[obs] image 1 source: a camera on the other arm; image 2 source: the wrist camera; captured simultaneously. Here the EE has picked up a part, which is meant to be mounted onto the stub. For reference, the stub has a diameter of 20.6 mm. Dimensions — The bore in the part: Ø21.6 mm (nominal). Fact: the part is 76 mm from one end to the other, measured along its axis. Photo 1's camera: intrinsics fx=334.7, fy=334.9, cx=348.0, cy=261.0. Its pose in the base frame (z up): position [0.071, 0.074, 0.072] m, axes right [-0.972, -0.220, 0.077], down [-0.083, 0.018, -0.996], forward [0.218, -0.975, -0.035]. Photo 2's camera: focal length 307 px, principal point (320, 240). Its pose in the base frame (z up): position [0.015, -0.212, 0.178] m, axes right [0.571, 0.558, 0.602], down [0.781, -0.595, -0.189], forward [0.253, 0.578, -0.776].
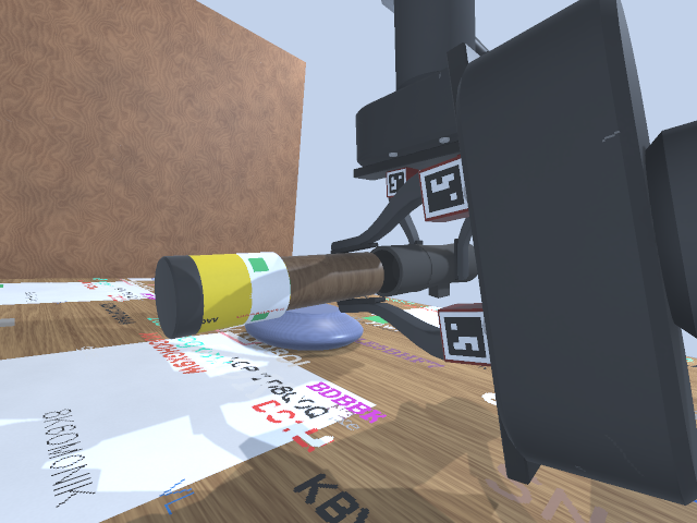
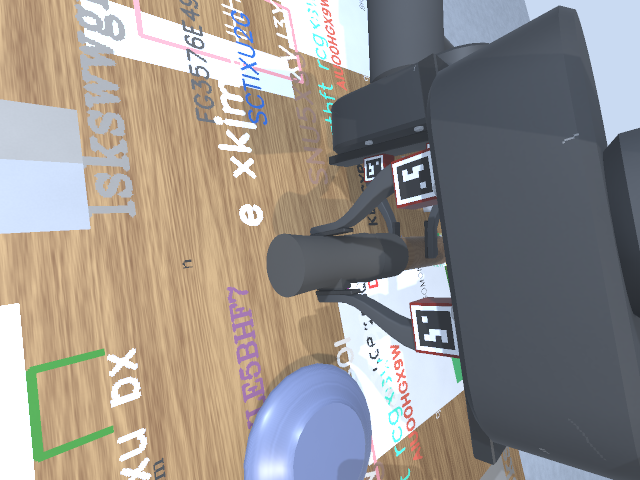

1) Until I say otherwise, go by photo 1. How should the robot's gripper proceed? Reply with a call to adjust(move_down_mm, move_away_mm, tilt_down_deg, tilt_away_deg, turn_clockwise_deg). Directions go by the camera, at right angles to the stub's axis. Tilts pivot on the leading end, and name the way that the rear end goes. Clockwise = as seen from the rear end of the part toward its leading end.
adjust(0.1, 0.2, 0, 0, 0)
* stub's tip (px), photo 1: (367, 273)
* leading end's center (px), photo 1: (382, 271)
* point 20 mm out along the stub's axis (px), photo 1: (395, 270)
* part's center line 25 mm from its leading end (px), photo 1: (413, 267)
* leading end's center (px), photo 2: (389, 254)
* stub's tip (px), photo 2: (398, 254)
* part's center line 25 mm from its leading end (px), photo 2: (362, 257)
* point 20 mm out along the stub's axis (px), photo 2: (379, 256)
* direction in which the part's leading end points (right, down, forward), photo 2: [0.73, -0.02, 0.69]
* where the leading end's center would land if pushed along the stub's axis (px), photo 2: (399, 253)
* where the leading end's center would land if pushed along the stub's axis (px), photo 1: (368, 273)
